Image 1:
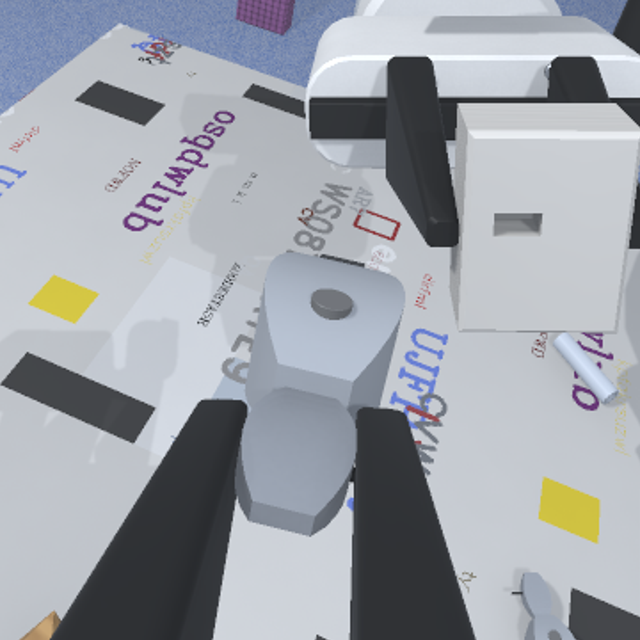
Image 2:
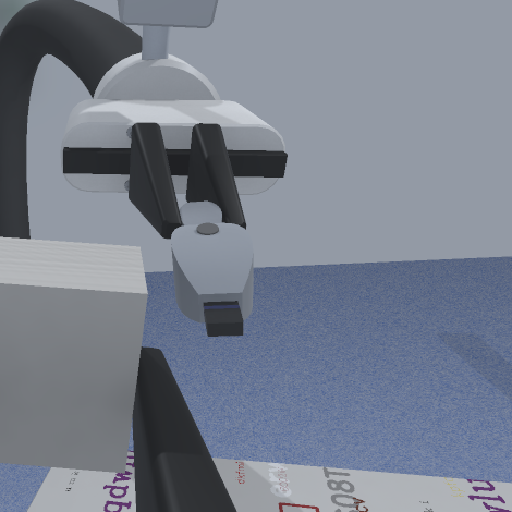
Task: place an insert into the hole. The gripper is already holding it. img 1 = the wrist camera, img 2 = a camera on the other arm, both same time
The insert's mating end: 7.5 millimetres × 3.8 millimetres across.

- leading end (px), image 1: (341, 268)
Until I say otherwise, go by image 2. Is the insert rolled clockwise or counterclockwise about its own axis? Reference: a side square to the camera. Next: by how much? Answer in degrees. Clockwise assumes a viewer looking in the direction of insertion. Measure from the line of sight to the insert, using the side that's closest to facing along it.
counterclockwise, 8 degrees
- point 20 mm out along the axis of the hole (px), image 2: (87, 263)
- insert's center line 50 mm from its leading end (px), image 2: (199, 214)
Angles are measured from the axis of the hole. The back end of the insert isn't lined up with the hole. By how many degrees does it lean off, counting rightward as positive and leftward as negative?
+5°
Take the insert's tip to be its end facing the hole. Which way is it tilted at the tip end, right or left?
left
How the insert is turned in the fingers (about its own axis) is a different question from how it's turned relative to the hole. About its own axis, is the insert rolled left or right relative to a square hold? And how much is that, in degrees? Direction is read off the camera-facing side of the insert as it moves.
left, 9 degrees
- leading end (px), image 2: (225, 329)
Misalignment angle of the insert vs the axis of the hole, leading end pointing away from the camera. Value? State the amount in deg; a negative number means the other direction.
4
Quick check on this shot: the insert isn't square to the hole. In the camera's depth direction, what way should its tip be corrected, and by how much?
Toward the camera, 4°
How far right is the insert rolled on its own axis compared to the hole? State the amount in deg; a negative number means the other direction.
-11
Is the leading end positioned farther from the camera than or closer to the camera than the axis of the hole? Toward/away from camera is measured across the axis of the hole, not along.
farther
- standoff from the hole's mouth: 0.6 cm
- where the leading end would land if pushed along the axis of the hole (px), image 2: (232, 348)
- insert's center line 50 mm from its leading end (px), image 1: (291, 474)
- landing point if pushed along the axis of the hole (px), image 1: (342, 251)
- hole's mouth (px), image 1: (517, 225)
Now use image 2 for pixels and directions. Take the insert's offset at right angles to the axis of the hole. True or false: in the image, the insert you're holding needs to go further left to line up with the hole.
True
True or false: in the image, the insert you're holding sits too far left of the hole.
False
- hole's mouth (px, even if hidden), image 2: (85, 315)
